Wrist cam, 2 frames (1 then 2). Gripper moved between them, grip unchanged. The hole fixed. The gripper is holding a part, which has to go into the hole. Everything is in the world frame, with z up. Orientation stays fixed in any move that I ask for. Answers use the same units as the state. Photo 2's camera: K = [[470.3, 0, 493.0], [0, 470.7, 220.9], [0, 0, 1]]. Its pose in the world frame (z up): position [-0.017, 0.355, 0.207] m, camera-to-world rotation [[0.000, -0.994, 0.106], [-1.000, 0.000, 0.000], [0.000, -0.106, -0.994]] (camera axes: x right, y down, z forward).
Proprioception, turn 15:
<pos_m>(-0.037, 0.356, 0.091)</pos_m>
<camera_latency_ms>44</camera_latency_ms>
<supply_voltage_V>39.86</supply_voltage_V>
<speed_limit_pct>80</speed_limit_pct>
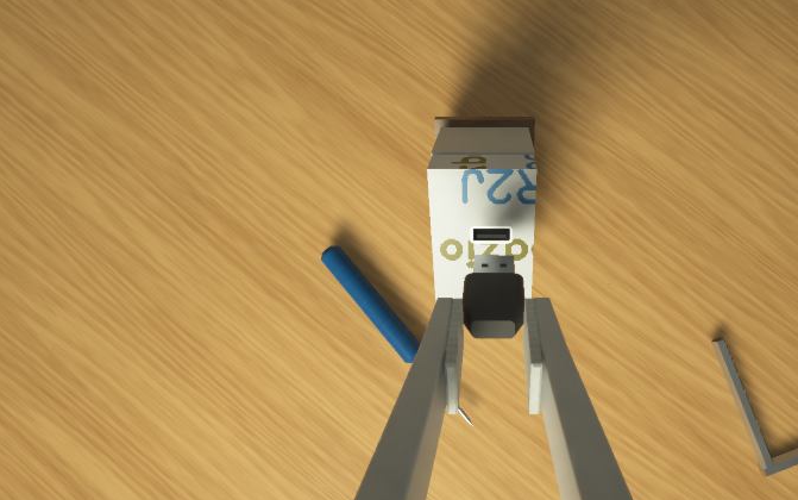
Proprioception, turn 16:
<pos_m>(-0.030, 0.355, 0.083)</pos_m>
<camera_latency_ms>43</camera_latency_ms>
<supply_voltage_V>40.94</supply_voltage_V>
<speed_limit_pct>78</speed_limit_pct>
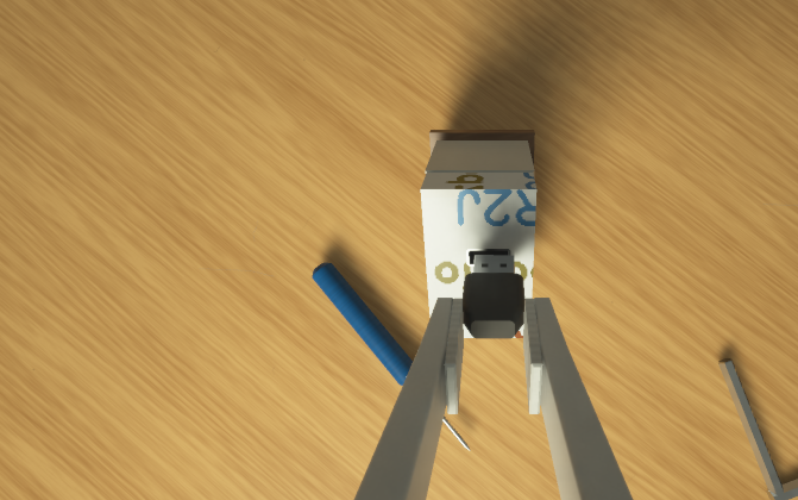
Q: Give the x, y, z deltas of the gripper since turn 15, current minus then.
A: (0.007, -0.001, -0.008)
